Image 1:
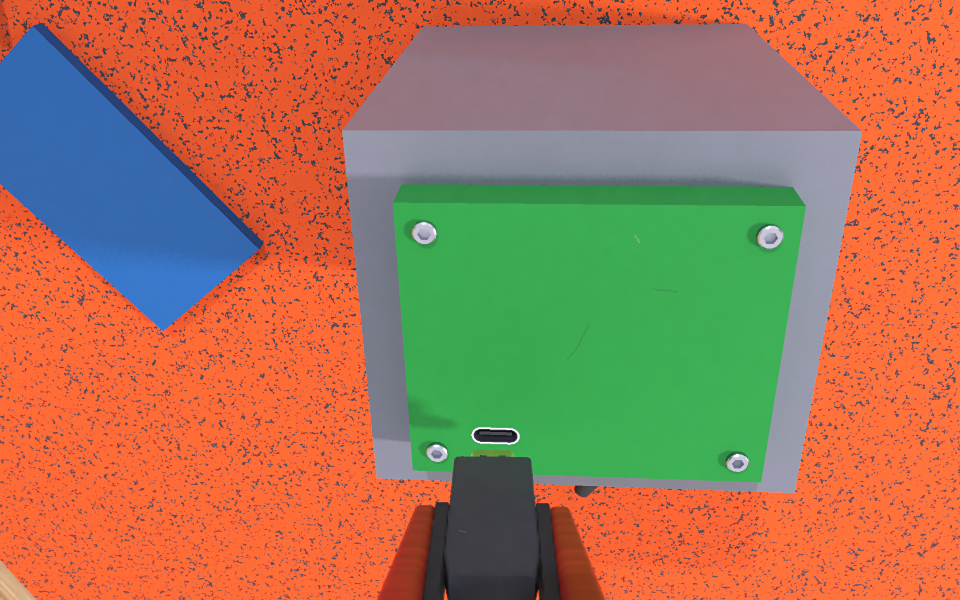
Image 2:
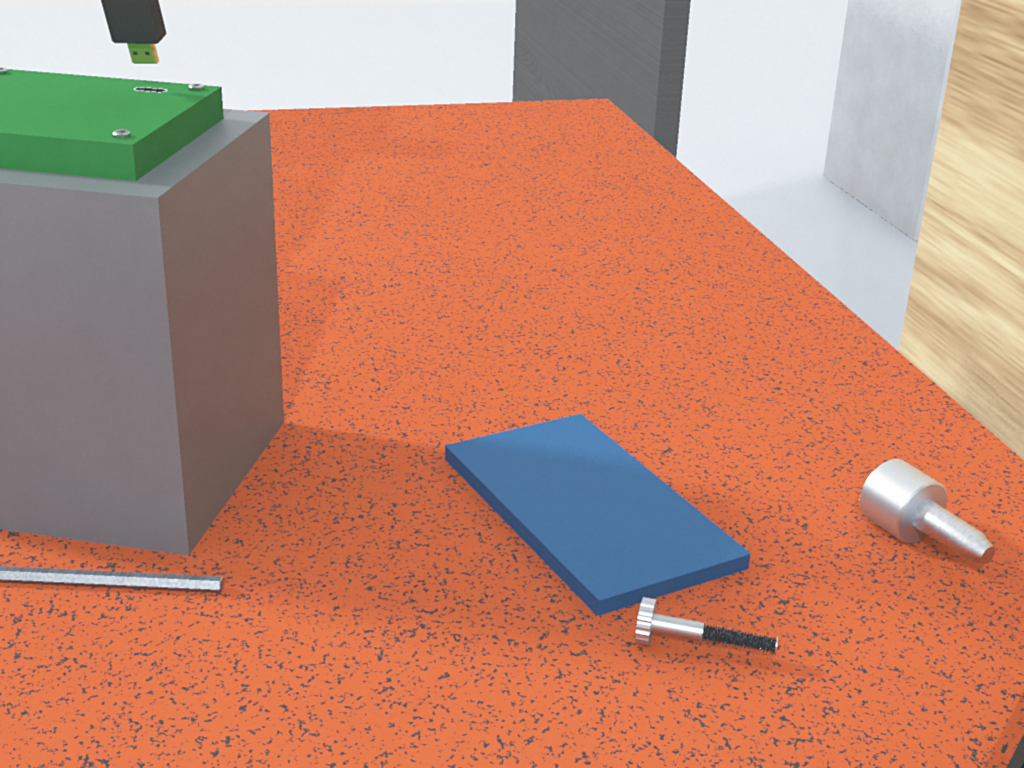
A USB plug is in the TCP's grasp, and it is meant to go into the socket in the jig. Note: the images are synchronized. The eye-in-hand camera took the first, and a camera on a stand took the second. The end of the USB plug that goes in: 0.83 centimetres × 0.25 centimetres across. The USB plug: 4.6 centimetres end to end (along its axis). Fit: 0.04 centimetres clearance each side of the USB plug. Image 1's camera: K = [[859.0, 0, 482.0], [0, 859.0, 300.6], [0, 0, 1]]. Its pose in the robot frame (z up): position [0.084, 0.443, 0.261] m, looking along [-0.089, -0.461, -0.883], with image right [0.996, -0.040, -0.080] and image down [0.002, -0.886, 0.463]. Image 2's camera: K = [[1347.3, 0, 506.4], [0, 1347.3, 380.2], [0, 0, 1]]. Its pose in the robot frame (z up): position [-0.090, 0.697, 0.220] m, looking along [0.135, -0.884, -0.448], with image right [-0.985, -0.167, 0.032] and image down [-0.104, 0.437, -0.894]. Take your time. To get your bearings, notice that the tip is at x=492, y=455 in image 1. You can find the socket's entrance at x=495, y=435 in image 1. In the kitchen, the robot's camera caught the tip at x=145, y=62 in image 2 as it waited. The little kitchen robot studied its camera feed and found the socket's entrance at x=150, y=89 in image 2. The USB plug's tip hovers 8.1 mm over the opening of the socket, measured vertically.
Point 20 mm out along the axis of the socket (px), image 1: x=488, y=501
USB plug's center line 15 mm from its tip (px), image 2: x=132, y=11
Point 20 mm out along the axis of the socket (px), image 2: x=144, y=18
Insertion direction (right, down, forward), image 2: [-0.03, 0.89, 0.45]
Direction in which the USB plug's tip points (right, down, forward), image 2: [0.08, 0.78, 0.62]
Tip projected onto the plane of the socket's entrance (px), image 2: x=148, y=91
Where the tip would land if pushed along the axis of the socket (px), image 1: x=495, y=430
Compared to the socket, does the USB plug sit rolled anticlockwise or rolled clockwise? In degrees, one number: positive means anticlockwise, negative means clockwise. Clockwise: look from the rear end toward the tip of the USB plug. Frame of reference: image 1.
-1
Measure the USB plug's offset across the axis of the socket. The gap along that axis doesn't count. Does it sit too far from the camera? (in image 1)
No.
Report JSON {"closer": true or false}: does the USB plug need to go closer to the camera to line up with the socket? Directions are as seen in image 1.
{"closer": false}
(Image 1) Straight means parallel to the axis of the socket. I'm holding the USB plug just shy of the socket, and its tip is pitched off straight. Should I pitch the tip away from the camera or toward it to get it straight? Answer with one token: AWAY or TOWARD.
TOWARD
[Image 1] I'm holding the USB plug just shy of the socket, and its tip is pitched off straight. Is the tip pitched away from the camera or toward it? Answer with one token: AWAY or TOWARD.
AWAY
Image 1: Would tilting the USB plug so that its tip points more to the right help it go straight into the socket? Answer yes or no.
yes
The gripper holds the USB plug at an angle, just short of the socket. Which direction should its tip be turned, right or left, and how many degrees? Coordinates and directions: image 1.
Right, 3 degrees
